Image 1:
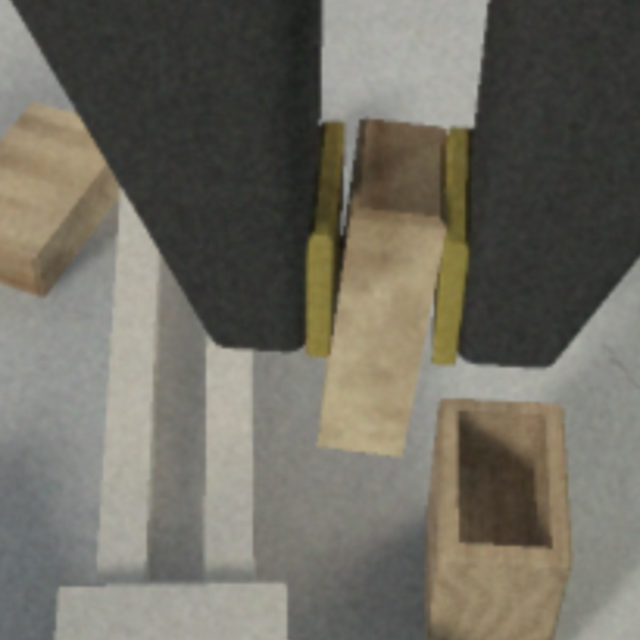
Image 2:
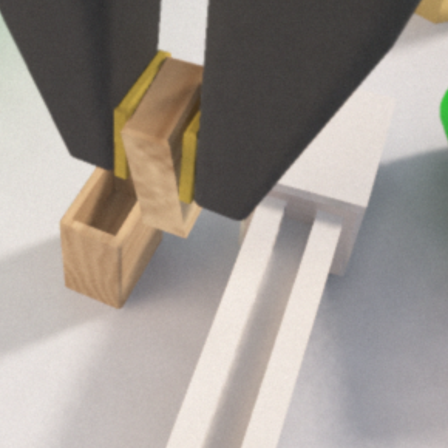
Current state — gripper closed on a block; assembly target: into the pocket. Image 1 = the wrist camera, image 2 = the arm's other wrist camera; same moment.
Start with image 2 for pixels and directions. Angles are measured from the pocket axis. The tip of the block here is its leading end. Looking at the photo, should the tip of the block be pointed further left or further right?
It should be pointed further left.
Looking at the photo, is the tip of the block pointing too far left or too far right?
It's pointing too far right.
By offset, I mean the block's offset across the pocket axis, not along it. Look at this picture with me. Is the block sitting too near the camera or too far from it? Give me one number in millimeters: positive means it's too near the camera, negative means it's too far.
+7 mm
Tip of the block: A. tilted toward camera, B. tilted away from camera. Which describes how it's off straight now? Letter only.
B
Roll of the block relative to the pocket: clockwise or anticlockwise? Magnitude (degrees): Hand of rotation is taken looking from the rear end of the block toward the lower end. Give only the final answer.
Clockwise, 1 deg
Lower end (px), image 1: (362, 402)
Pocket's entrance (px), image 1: (503, 476)
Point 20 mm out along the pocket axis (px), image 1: (527, 336)
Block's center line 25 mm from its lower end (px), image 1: (400, 174)
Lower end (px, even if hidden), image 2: (184, 196)
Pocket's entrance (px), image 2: (113, 196)
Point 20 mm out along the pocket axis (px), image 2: (112, 116)
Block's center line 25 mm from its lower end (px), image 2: (168, 101)
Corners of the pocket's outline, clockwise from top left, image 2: (112, 158), (154, 173), (115, 236), (71, 219)
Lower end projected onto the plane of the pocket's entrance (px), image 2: (182, 228)
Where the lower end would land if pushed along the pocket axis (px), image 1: (359, 458)
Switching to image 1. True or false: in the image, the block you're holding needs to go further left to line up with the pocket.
False
